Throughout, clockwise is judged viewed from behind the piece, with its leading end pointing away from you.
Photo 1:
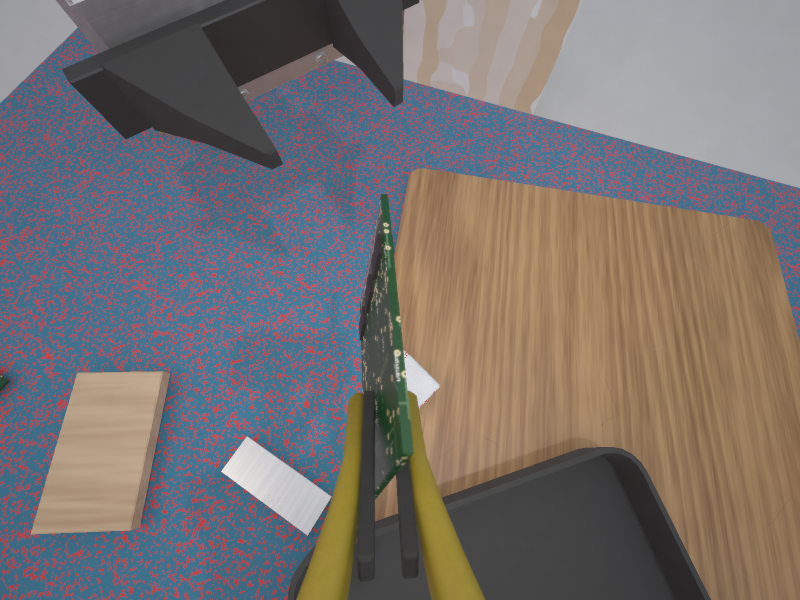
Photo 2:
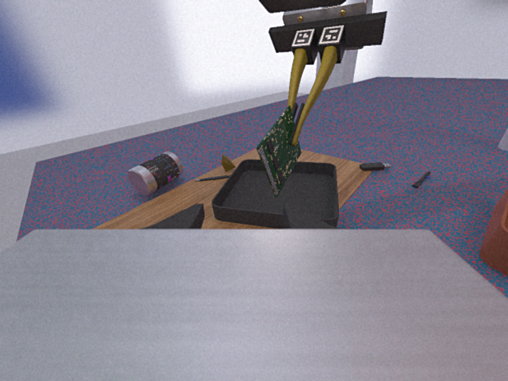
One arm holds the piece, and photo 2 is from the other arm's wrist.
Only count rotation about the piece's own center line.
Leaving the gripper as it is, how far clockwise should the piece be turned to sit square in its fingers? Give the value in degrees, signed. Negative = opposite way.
-9.7
